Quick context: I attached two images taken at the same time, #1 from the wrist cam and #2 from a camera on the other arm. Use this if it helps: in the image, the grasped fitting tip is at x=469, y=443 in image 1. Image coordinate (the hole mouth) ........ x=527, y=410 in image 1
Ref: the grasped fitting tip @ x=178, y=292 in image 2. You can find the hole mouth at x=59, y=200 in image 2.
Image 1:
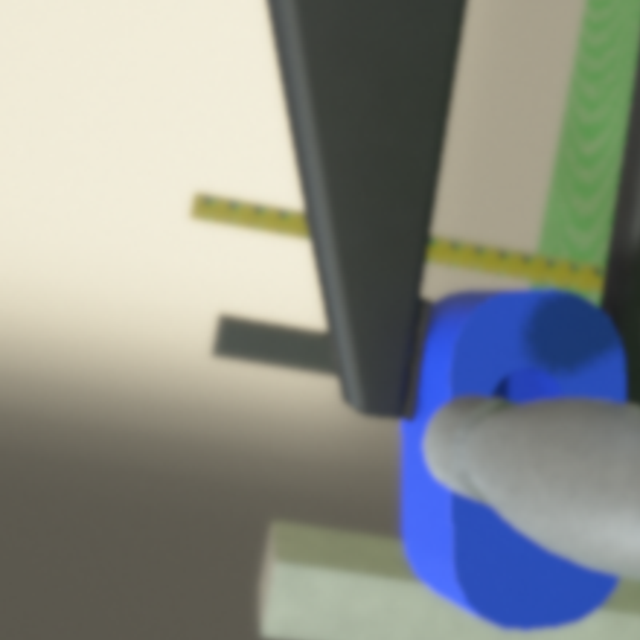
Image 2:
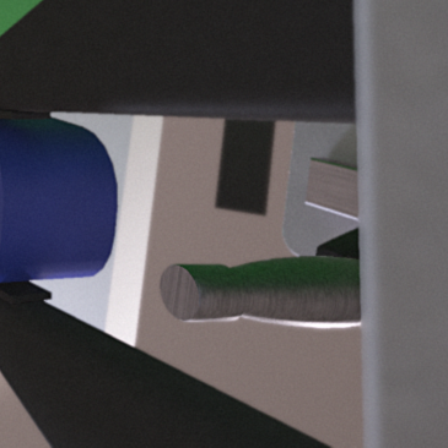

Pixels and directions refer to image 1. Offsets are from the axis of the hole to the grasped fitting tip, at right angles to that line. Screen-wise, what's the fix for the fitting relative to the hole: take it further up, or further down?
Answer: Take it further up on the screen.

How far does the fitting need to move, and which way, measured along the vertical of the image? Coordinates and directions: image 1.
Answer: 4.4 mm toward the top

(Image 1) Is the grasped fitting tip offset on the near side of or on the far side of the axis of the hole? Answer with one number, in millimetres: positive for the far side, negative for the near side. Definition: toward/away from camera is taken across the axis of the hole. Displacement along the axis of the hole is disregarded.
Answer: -15.3

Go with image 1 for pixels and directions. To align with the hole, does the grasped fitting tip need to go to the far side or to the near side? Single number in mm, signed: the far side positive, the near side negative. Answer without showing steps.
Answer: +15.3

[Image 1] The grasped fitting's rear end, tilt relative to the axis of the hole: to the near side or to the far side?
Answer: Near side

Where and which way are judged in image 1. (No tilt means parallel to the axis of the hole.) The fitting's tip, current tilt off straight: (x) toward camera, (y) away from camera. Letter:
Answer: y

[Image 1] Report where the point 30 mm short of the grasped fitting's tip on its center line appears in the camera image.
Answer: x=606, y=483

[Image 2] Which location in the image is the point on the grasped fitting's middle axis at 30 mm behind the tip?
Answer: x=326, y=290

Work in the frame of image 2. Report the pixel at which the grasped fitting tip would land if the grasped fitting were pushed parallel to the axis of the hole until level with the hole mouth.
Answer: x=48, y=301

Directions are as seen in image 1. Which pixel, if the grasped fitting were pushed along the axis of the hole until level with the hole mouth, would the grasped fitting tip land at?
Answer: x=389, y=421

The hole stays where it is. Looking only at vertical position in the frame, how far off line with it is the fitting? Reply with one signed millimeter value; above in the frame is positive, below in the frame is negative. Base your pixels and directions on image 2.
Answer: -14.5 mm

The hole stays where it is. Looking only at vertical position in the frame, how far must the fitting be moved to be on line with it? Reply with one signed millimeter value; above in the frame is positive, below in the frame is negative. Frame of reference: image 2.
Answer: +14.5 mm

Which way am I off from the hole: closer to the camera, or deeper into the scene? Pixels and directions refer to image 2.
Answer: Deeper into the scene.
